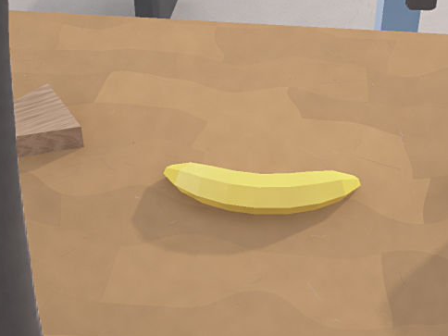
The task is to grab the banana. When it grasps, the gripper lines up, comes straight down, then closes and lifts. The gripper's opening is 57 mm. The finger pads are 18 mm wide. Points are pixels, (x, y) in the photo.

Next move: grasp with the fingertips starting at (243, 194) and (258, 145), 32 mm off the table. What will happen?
The fingers miss it, and close on air.
